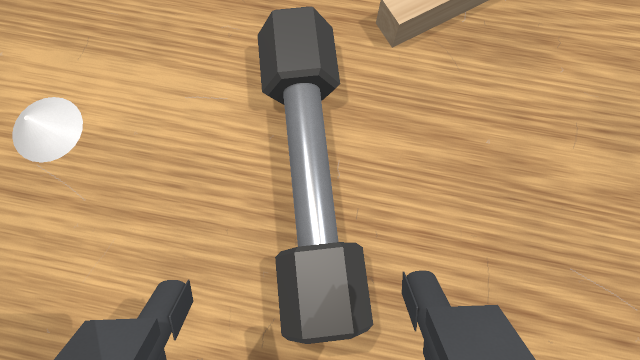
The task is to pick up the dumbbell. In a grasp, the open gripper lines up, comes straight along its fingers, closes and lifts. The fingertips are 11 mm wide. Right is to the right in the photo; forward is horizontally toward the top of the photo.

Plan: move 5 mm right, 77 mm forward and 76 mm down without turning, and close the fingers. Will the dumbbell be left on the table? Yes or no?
No

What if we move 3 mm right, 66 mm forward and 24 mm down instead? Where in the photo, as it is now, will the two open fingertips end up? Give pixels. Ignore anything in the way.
(224, 152) and (391, 146)

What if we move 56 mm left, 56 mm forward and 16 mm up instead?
(48, 144) and (261, 137)
